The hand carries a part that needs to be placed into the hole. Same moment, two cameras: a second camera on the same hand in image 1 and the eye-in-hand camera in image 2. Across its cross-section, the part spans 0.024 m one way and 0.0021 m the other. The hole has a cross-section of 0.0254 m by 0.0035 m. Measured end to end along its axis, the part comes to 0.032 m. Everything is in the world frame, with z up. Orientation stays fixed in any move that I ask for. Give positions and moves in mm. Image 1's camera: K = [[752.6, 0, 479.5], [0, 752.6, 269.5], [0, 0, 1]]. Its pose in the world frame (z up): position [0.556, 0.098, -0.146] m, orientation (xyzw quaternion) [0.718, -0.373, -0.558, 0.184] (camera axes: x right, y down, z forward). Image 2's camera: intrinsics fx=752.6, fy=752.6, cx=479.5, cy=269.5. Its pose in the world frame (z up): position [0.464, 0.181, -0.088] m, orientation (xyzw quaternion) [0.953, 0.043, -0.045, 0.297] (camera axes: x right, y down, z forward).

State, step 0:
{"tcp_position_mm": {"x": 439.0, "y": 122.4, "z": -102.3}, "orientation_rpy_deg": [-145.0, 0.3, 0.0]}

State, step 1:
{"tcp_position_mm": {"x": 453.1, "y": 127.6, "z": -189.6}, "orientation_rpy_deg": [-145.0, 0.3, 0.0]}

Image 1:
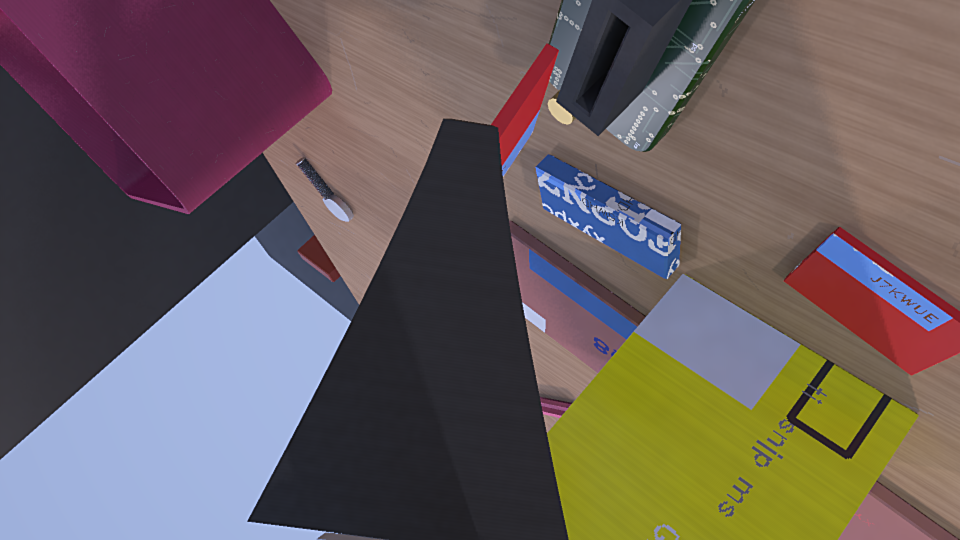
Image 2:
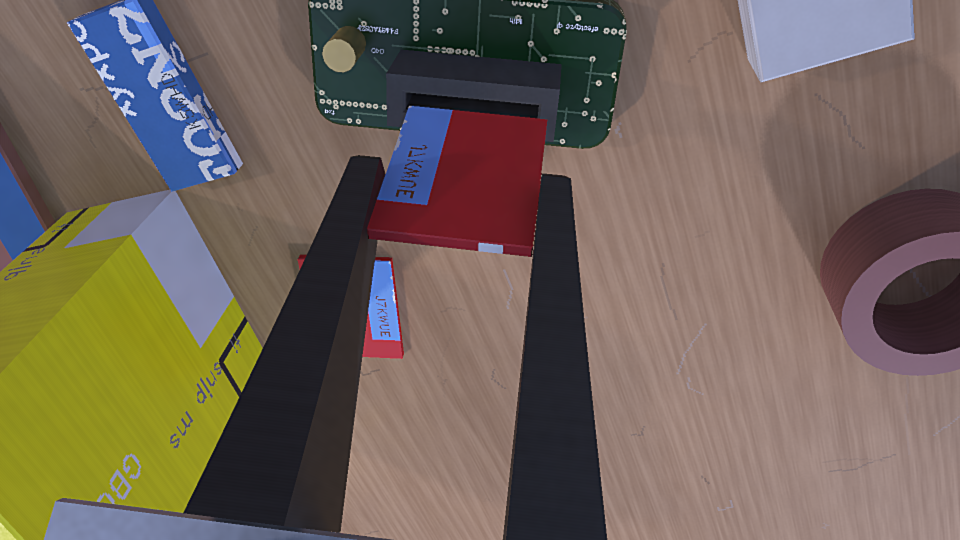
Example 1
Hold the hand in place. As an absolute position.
{"x": 453.1, "y": 127.6, "z": -189.6}
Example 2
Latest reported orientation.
[-145.0, 0.3, 0.0]
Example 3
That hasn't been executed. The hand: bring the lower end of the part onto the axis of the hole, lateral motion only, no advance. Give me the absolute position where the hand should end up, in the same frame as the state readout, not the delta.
{"x": 450.6, "y": 124.1, "z": -189.6}
